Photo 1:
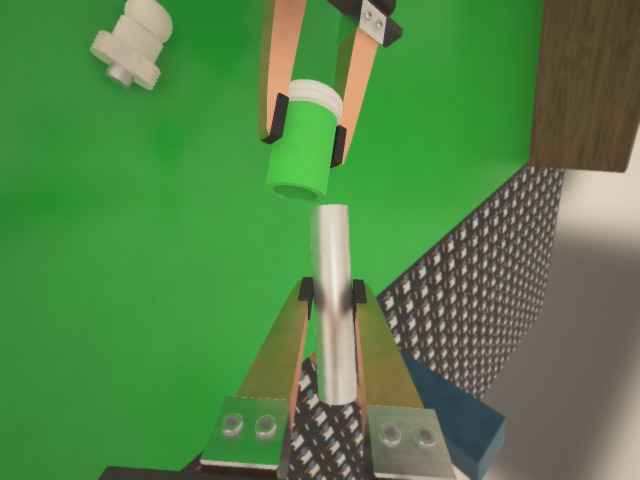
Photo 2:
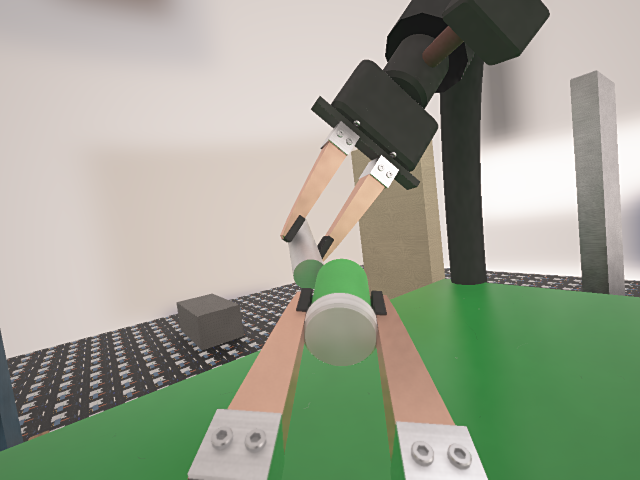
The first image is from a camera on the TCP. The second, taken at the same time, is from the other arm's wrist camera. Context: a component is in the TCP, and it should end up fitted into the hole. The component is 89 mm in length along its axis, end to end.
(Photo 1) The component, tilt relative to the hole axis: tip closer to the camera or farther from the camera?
Closer
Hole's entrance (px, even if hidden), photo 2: x=341, y=282

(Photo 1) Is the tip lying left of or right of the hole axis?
Right

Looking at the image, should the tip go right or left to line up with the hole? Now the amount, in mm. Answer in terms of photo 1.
16.3 mm left
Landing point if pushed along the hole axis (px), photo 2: x=309, y=276

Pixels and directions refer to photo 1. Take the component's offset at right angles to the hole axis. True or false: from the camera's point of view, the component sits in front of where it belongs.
False

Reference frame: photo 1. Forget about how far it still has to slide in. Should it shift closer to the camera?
Yes
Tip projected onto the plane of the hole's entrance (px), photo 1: x=329, y=202
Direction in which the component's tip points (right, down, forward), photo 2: [0.15, 0.36, -0.92]
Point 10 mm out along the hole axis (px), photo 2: x=342, y=273
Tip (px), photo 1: x=328, y=207
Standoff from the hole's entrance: 2.3 mm
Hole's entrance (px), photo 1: x=295, y=193

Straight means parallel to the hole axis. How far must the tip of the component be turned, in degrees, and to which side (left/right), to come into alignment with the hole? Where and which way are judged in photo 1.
12 degrees, right

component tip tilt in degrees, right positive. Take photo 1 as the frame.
-12
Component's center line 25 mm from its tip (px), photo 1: x=331, y=259
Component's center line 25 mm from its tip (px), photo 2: x=305, y=256
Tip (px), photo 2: x=310, y=274
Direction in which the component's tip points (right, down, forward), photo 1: [-0.05, -1.00, 0.02]

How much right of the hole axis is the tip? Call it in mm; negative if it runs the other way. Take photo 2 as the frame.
-17.7

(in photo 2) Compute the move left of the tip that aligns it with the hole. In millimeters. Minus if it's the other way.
-17.7
